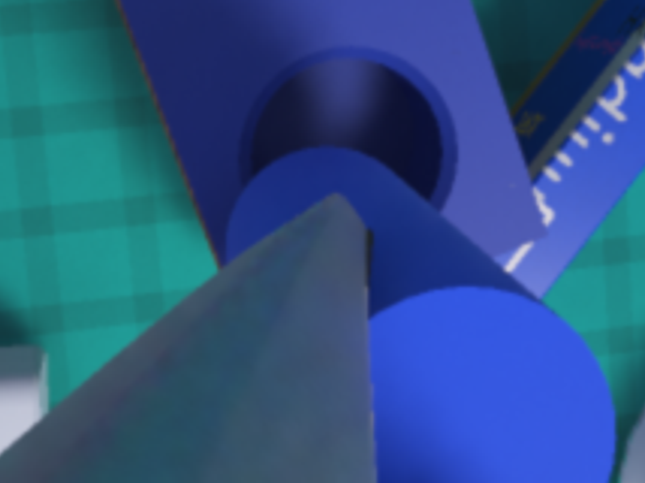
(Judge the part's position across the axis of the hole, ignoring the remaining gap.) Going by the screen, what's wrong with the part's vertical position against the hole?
It's low

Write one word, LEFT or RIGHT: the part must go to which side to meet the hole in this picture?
RIGHT

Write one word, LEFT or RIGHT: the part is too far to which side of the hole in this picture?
LEFT
